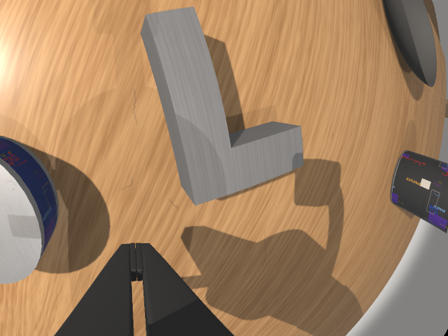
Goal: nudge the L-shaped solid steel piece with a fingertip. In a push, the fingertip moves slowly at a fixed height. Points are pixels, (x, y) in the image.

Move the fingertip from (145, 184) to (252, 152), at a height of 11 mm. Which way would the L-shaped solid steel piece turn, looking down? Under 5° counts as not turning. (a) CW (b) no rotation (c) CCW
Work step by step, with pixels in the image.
In the image, it goes mostly right.
The center of mass is at (216, 122).
The push's line passes below the center of mass.
Pushing right, below the center of mass, turns it counterclockwise.
Answer: c
